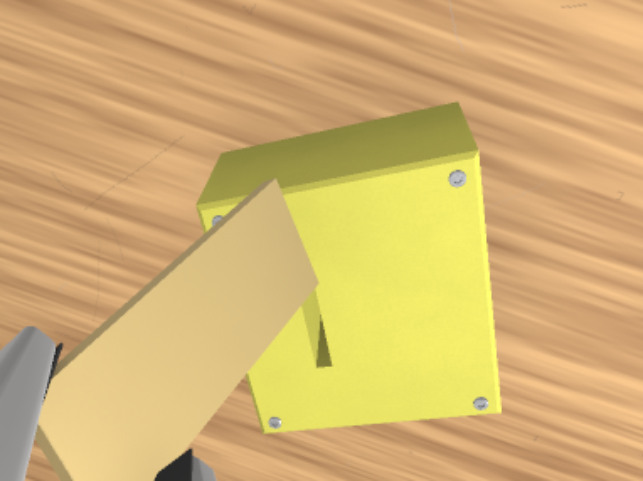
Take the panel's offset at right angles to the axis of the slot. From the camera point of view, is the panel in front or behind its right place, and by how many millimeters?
In front, 29 mm
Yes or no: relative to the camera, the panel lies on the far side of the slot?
No
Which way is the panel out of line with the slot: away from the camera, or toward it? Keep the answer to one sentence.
It is out of line toward the camera.
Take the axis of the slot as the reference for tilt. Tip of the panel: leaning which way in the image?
Right
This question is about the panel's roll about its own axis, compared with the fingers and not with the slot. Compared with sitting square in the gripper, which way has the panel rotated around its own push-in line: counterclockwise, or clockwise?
It has rotated clockwise, by 14 degrees.
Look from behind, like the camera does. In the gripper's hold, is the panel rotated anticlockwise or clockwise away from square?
It's rotated clockwise by 14 degrees.
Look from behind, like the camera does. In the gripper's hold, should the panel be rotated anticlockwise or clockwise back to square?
It should be rotated anticlockwise by 14 degrees.
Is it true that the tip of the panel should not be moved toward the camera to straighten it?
Yes
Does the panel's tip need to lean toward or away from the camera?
It needs to lean away from the camera.
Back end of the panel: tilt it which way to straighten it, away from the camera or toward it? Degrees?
Toward the camera, 6°
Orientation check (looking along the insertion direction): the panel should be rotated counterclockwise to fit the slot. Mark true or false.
False
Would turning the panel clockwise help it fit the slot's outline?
Yes.
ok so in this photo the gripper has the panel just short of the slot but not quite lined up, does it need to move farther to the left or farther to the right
farther to the right
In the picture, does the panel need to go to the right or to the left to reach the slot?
It needs to go to the right.
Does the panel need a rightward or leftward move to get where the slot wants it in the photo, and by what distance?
Rightward, 9 mm
